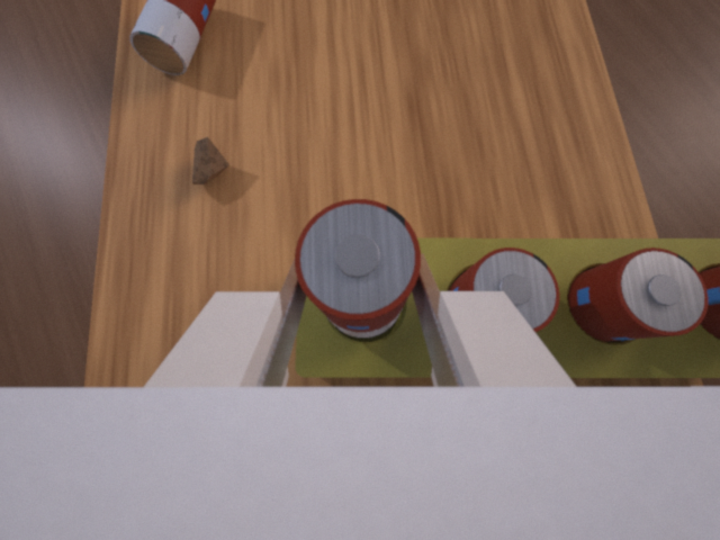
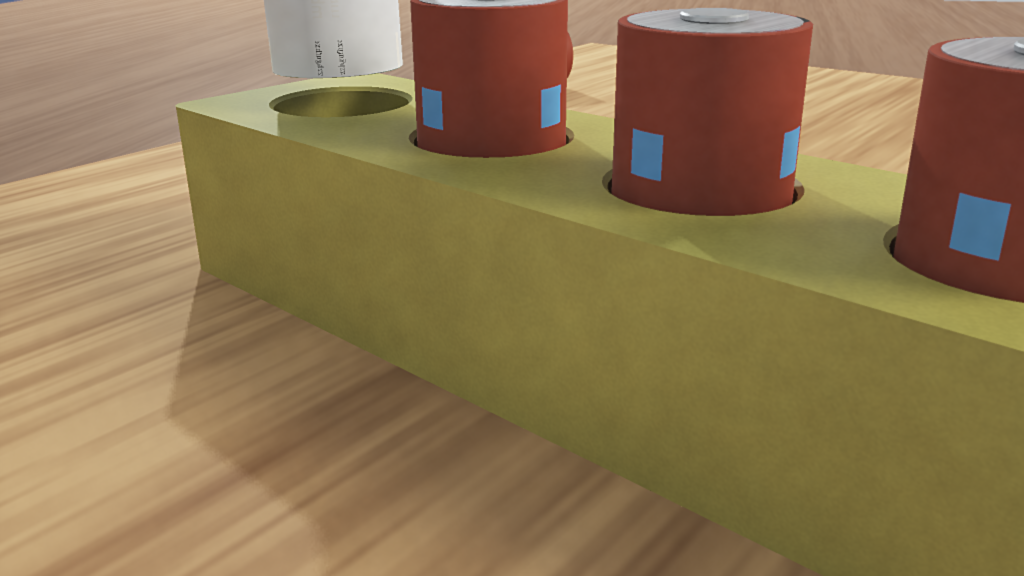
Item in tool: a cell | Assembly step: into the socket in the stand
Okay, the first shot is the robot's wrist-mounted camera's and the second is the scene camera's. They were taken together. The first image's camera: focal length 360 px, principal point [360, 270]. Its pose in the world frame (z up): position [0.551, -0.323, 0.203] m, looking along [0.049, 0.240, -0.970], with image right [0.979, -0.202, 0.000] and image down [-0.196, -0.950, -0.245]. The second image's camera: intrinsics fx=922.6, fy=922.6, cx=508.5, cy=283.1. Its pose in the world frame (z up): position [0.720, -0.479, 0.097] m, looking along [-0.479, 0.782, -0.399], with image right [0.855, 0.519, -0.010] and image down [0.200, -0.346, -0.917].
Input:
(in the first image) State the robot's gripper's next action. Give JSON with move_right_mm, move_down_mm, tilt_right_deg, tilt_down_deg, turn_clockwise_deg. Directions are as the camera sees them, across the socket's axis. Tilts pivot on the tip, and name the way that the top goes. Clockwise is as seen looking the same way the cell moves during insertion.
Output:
{"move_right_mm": 1.0, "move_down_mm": 0.5, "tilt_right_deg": 2, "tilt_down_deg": 0, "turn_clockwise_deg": 0}
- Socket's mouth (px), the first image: [365, 302]
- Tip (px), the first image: [363, 298]
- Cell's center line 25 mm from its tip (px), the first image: [361, 285]
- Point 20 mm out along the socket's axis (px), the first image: [366, 294]
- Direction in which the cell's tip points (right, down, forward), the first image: [0.03, 0.25, 0.97]
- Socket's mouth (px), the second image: [341, 100]
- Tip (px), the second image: [338, 68]
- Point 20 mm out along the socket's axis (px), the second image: [334, 21]
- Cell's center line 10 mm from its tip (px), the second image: [334, 28]
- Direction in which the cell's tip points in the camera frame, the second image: [0.03, 0.93, 0.37]
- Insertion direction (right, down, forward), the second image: [0.01, 0.92, 0.40]
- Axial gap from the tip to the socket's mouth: 8.1 mm
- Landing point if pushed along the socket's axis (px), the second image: [340, 99]
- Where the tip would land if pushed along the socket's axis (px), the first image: [363, 301]
